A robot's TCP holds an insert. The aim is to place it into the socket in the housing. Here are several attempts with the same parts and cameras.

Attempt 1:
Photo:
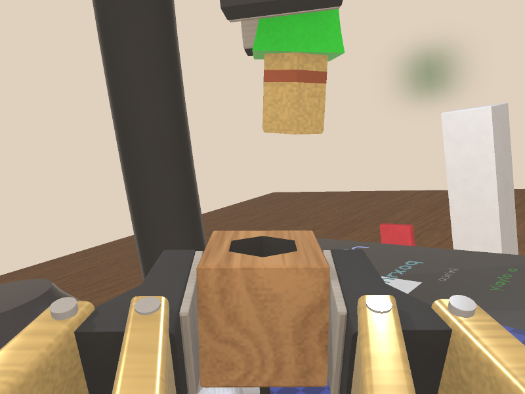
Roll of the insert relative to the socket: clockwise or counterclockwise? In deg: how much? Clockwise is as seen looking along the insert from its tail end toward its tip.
0.1 degrees counterclockwise
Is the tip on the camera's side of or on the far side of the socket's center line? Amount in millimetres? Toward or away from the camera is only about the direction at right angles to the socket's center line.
1 mm to the far side
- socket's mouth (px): (263, 245)

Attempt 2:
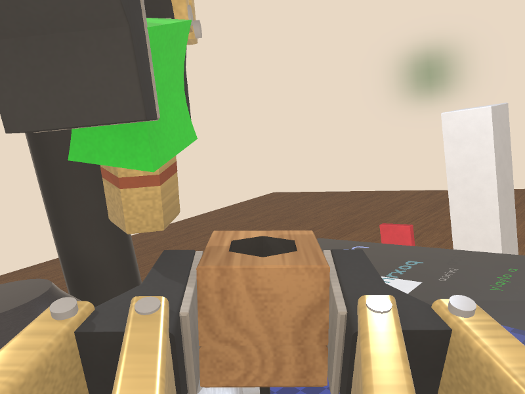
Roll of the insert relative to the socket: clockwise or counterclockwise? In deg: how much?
15.8 degrees clockwise
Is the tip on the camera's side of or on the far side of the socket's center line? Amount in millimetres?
0 mm
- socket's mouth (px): (263, 245)

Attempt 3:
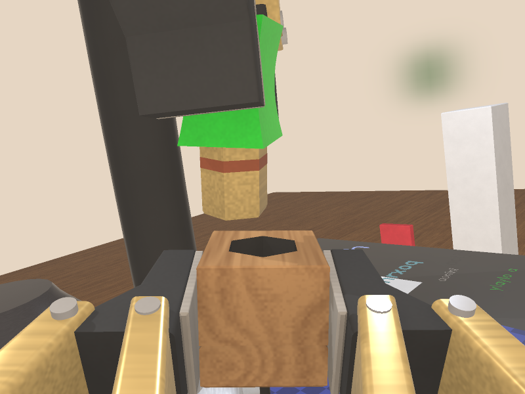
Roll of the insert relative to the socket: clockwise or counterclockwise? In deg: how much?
13.5 degrees clockwise
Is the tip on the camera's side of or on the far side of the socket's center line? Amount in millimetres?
0 mm
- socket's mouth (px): (263, 245)

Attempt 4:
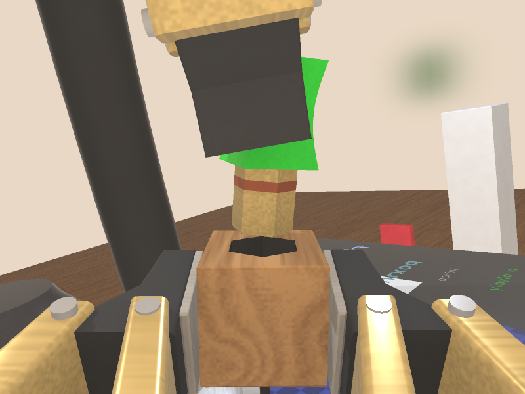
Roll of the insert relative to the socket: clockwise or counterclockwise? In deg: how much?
21.2 degrees counterclockwise
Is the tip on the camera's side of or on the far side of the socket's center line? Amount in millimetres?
7 mm to the far side
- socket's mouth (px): (263, 245)

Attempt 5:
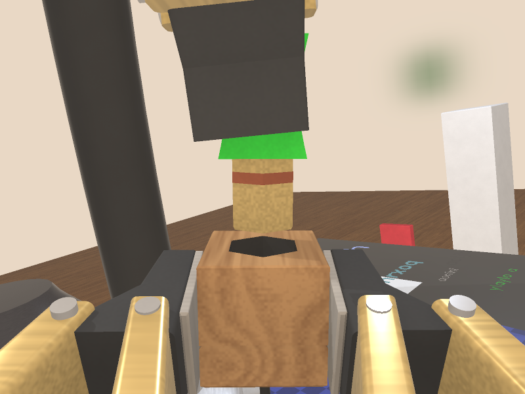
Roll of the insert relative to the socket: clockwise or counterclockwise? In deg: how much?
0.0 degrees
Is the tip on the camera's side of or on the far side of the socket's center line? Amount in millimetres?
0 mm
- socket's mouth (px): (263, 245)

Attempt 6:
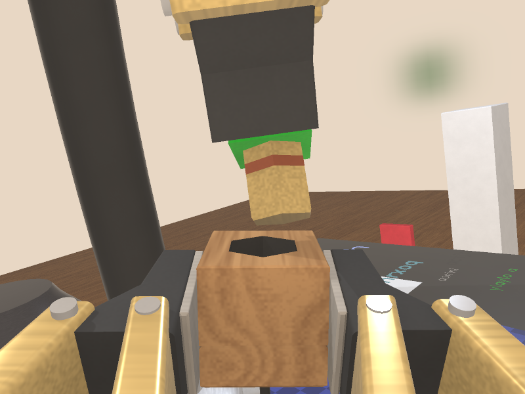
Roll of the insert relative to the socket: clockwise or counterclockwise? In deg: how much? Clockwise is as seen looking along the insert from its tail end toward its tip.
3.6 degrees clockwise
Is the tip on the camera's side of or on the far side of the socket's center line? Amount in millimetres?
2 mm to the camera's side
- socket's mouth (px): (263, 245)

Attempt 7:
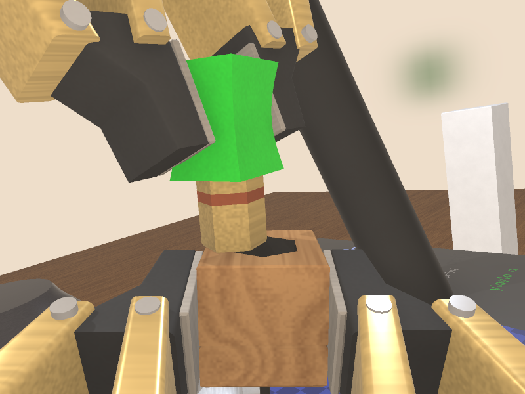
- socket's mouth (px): (263, 245)

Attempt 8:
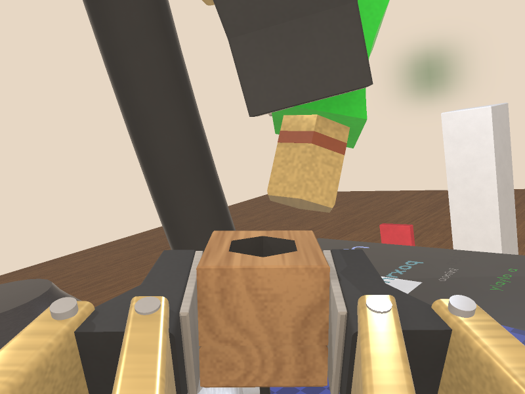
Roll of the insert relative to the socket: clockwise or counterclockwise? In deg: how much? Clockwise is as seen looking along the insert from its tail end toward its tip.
6.8 degrees clockwise
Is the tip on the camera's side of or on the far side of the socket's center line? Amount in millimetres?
13 mm to the camera's side
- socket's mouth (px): (263, 245)
